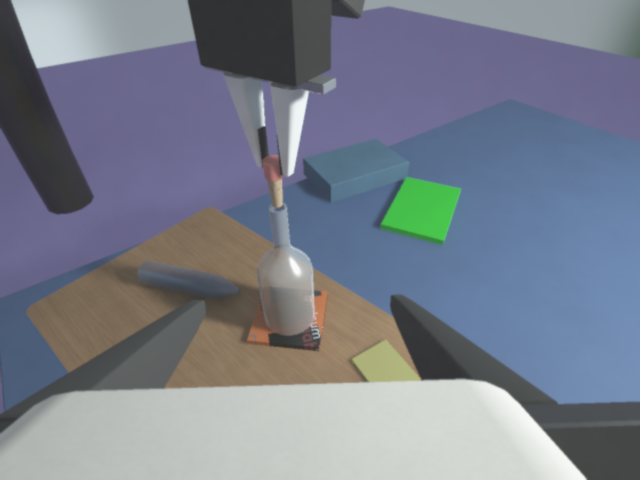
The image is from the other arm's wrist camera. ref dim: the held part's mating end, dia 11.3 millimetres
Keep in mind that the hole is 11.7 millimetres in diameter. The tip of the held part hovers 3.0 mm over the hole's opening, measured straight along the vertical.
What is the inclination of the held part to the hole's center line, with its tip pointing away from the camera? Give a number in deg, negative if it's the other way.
-0.3
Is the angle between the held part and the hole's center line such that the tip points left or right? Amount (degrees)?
left, 0.2 degrees
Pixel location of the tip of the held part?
(277, 204)
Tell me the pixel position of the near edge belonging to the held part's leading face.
(277, 207)
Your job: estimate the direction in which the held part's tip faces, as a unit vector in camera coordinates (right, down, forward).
[0.02, 0.76, 0.65]
